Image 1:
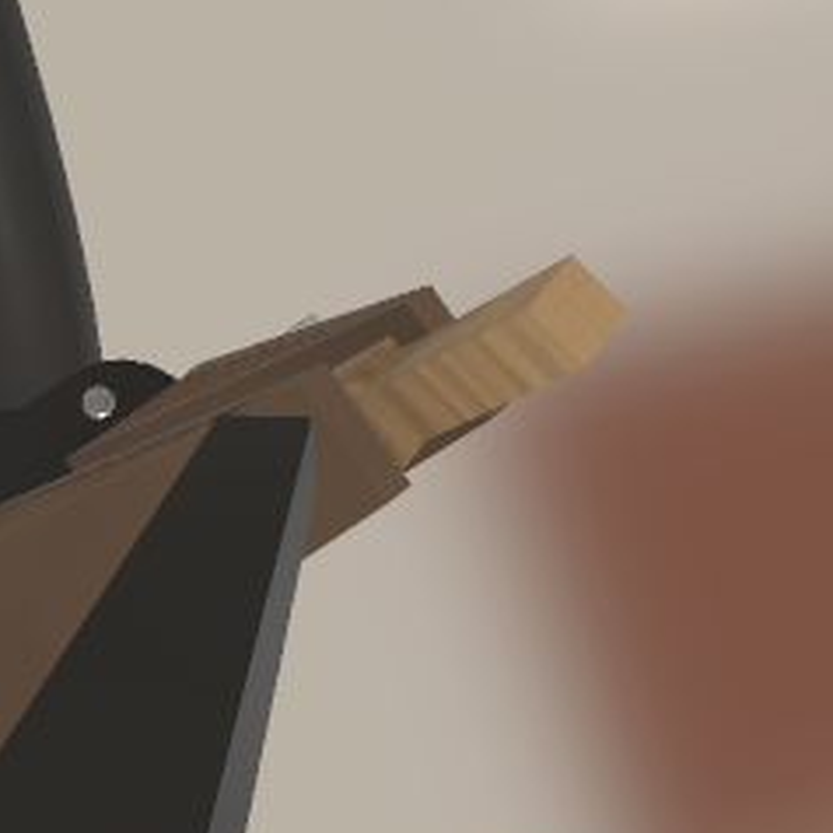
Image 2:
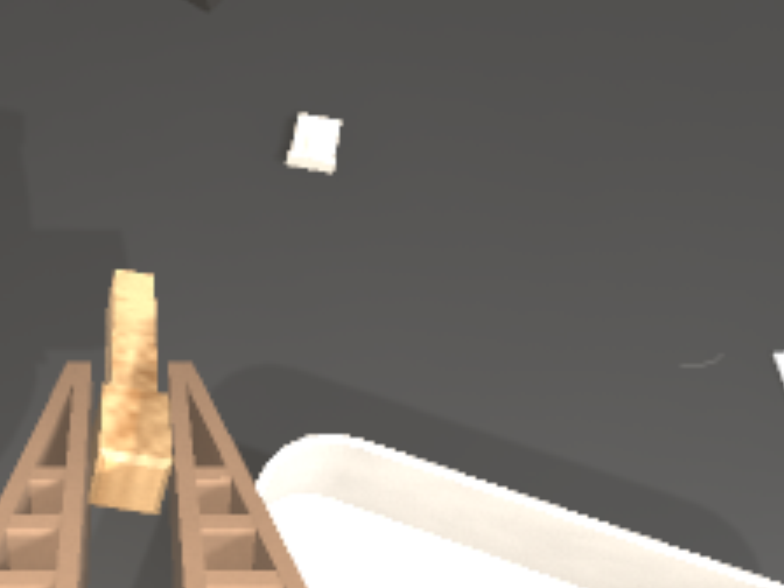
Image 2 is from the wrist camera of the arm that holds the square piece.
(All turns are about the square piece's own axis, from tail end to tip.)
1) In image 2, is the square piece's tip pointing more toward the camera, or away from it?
away
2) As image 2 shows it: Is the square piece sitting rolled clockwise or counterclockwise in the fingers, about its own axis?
clockwise
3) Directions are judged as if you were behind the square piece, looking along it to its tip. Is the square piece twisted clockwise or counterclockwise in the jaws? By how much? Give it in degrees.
clockwise, 11.3°
